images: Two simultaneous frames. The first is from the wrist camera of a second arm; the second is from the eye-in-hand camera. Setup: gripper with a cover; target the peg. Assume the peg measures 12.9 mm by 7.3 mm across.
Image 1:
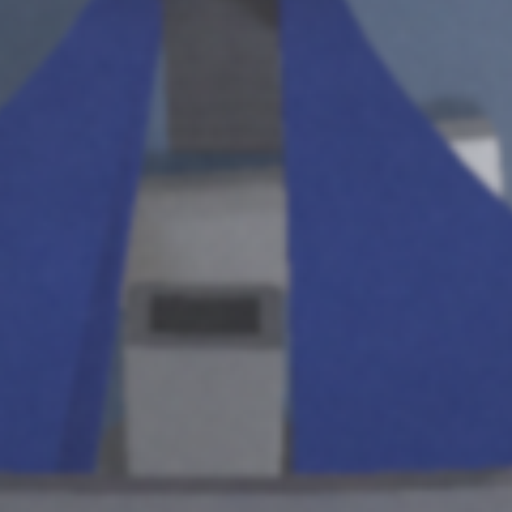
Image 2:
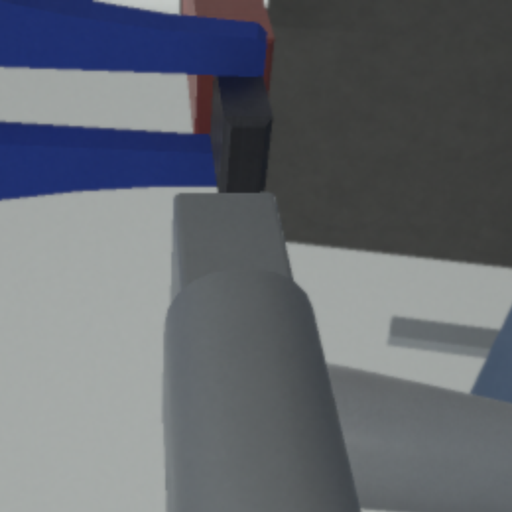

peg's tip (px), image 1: (225, 142)
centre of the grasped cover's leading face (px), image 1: (204, 315)
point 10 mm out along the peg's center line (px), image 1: (227, 213)
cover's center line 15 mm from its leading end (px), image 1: (204, 407)
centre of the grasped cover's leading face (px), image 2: (220, 254)
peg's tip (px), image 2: (245, 161)
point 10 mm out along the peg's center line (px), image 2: (251, 193)
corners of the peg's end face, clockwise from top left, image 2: (231, 126), (265, 126), (258, 194), (226, 194)
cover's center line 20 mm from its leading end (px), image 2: (232, 347)
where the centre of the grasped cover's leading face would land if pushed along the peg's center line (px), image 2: (210, 180)
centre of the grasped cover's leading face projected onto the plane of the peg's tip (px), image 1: (198, 166)
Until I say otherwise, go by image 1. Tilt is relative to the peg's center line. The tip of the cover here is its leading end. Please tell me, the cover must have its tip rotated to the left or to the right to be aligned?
To the left.
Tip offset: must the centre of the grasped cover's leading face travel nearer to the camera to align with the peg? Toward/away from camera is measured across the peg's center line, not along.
no
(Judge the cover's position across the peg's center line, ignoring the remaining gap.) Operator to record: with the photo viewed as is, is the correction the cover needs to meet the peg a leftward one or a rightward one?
Rightward
